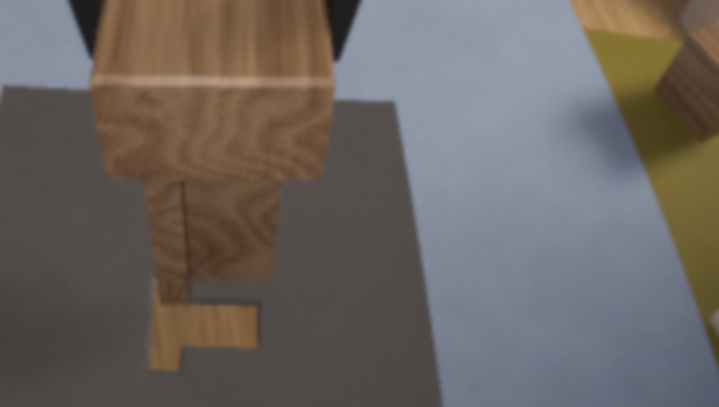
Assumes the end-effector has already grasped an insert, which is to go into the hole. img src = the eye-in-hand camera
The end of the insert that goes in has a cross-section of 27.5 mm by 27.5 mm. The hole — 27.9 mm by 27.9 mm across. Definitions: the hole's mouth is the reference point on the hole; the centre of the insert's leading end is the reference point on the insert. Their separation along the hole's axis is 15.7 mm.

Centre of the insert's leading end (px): (217, 258)
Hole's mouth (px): (204, 322)
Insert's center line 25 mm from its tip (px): (216, 205)
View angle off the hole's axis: 25°
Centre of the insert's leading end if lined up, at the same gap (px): (206, 296)
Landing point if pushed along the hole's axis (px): (214, 286)
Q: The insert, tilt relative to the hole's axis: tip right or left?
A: Right
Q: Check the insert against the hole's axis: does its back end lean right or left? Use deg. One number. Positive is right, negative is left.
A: -3
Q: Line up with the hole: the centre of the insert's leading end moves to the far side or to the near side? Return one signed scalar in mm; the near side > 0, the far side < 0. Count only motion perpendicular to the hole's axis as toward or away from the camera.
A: 11
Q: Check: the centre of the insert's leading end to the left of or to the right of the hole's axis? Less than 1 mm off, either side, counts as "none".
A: Right
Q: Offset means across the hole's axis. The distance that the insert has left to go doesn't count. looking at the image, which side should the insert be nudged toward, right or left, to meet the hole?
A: left
